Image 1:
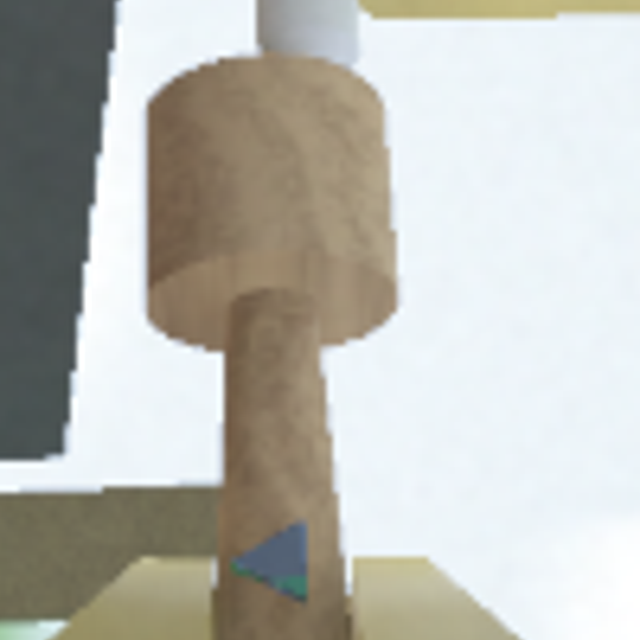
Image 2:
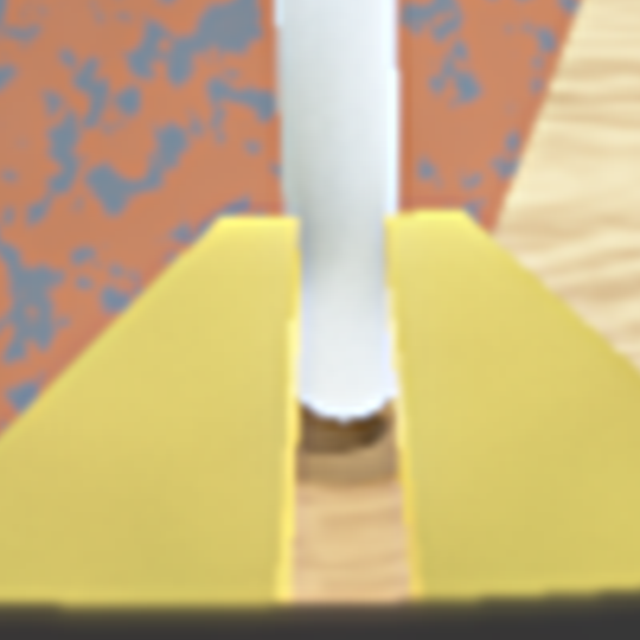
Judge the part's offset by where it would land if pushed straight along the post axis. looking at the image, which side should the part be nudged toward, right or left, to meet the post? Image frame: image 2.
right

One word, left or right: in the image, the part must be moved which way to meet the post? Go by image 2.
right

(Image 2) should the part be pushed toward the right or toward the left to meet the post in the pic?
toward the right

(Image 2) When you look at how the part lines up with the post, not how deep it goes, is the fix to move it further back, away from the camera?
No

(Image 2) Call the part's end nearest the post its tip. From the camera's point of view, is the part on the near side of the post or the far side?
The far side.
